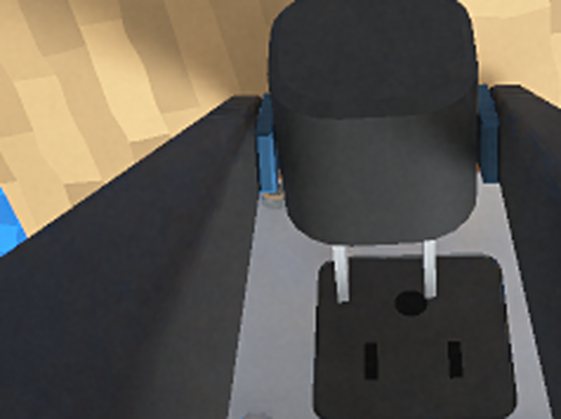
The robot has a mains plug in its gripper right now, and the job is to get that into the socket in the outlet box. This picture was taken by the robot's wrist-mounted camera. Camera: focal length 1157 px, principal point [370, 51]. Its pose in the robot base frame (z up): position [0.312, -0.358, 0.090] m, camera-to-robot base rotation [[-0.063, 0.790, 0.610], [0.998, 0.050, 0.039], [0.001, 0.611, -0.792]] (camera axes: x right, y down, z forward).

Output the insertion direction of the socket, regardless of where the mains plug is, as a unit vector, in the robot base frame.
[1.00, 0.10, 0.00]
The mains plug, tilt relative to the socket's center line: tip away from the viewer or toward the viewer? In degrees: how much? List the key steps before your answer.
If it were straight, the mains plug would be seen about 42° from end-on
It's seen about 41° from end-on
Its back end leans 42 - 41 = 1° toward the viewer, so its tip points away from the viewer
Answer: 1 degree away
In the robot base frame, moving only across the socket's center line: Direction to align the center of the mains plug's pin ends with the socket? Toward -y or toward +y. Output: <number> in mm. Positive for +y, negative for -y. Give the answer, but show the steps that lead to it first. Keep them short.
Move to the right ≈ 3.7 mm, along [-0.10, 1.00, 0.00]
Move away from the viewer ≈ -4.6 mm, along [0.00, 0.00, -1.00]
y: 3.7 × 1.0 + -4.6 × 0.0 = 3.7 mm
Answer: 3.7
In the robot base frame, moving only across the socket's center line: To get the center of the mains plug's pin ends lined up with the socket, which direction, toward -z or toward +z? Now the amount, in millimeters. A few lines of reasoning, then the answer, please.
Move to the right ≈ 3.7 mm, along [-0.10, 1.00, 0.00]
Move away from the viewer ≈ -4.6 mm, along [0.00, 0.00, -1.00]
z: 3.7 × 0.0 + -4.6 × -1.0 = 4.6 mm
Answer: 4.6 mm +z
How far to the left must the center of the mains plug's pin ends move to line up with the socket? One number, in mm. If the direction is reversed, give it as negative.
-3.7
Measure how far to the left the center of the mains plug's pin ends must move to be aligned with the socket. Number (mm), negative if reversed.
-3.7
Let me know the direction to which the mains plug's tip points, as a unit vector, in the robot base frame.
[0.99, 0.12, -0.02]
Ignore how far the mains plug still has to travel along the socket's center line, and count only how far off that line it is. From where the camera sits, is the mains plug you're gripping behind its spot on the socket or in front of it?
Behind
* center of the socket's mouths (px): [412, 333]
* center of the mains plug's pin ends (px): [385, 257]
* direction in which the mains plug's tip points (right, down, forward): [0.05, 0.78, 0.63]
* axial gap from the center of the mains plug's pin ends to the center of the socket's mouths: 12.1 mm
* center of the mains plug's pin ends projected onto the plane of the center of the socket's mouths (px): [387, 310]
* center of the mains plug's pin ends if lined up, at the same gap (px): [411, 280]
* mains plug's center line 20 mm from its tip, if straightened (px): [381, 160]
